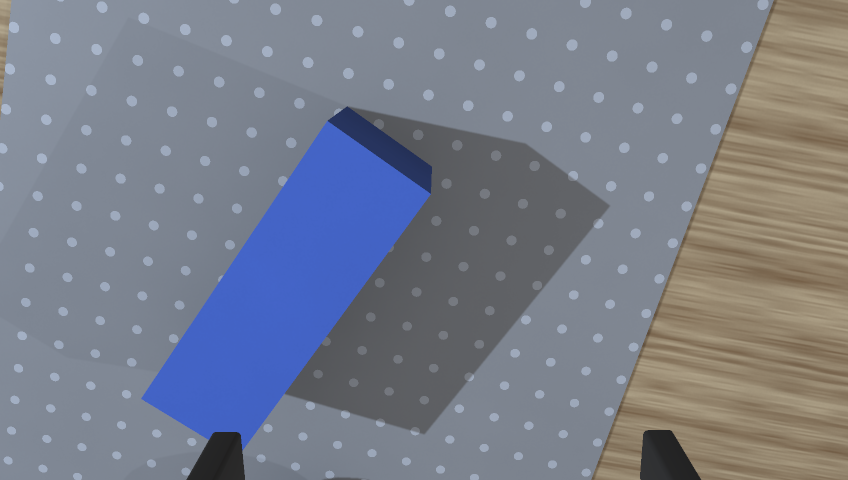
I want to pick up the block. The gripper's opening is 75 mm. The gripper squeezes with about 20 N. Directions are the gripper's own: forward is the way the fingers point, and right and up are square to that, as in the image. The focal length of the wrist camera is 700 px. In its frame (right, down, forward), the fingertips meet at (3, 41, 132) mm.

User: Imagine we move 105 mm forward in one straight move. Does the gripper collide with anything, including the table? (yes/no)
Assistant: yes
